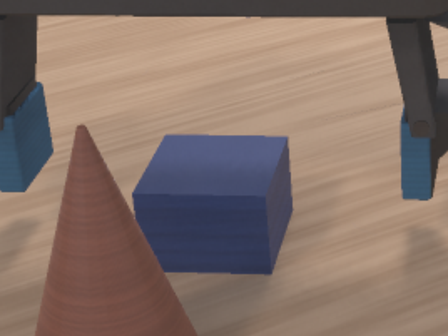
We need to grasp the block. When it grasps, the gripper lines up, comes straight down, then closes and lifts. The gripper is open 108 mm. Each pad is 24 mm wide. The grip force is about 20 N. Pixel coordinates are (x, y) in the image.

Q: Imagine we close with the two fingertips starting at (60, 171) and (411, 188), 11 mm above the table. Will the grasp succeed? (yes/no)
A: yes
